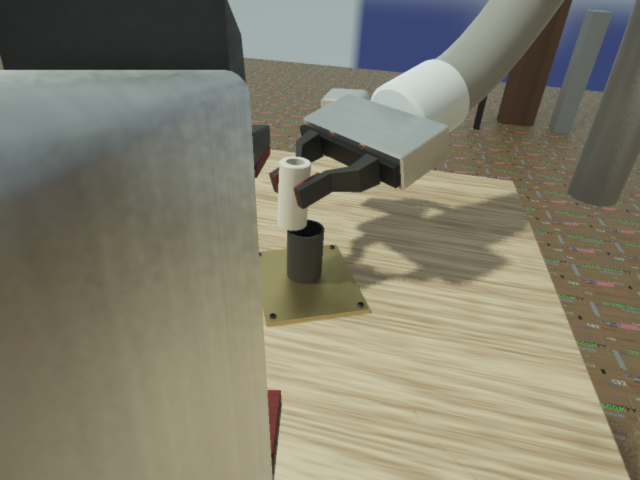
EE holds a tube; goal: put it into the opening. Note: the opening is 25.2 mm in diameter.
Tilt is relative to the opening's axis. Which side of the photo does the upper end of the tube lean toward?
The right.
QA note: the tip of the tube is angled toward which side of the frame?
Left
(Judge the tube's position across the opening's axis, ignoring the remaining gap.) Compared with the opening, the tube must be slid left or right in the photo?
Right
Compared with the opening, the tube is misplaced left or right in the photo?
Left
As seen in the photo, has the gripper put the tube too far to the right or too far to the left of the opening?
It has put it too far to the left.
